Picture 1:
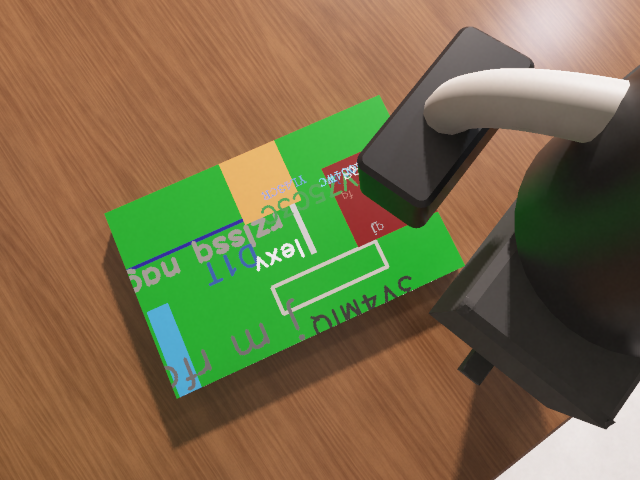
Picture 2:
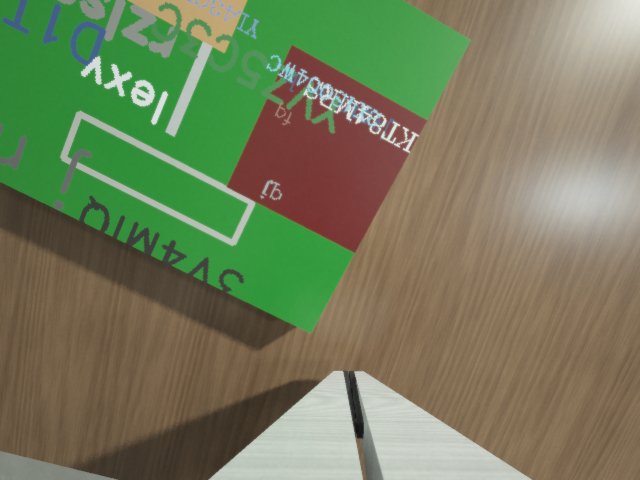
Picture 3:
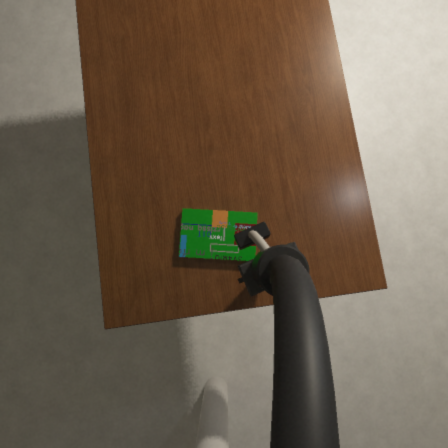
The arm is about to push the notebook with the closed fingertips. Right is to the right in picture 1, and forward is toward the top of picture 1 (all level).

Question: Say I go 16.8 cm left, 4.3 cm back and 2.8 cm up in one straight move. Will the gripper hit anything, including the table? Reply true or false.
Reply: false
